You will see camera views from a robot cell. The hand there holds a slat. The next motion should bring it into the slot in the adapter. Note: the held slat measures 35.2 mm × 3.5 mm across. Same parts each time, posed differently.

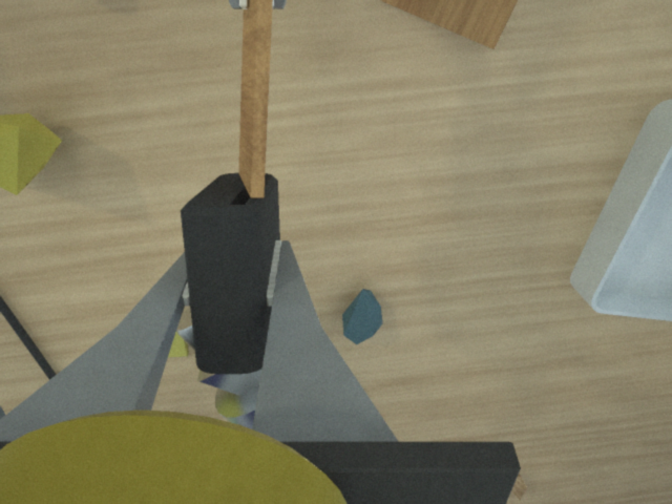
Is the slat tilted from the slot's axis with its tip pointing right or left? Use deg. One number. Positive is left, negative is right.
5

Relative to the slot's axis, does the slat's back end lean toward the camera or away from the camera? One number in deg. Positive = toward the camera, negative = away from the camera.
0

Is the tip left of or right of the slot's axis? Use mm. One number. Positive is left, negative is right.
-0.4
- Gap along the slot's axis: 0.9 mm

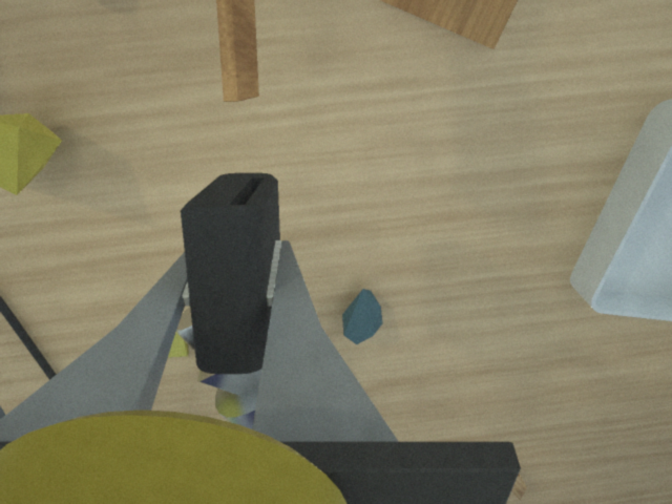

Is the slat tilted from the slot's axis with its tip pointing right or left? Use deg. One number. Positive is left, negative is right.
0

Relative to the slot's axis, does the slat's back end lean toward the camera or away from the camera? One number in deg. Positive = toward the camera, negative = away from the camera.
0

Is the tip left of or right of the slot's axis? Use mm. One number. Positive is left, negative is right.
0.0
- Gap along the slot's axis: 25.2 mm

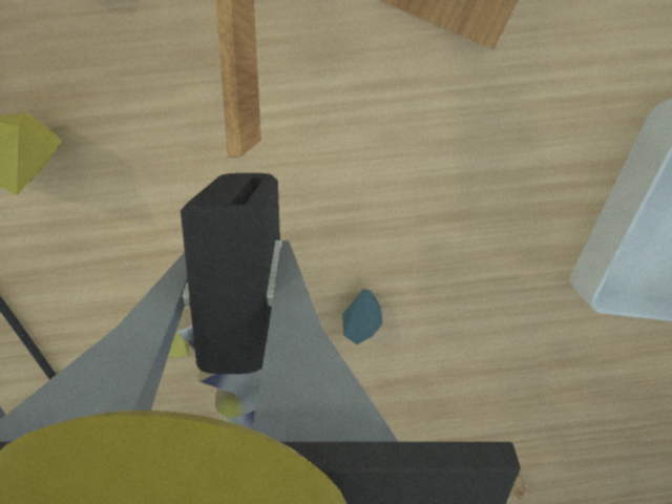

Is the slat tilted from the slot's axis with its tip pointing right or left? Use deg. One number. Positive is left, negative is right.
0

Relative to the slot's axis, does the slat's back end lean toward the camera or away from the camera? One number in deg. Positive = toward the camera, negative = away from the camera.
0

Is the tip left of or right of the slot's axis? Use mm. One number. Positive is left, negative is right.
0.0
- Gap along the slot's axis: 11.9 mm
